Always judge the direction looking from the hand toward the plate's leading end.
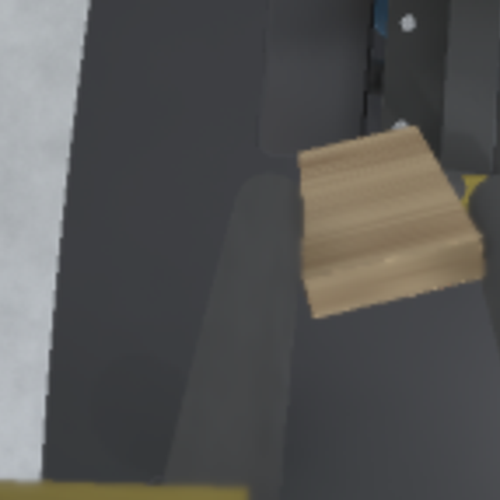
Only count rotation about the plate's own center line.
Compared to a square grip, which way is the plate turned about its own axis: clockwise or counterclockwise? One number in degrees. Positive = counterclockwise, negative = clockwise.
+13.4
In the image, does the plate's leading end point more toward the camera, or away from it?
away
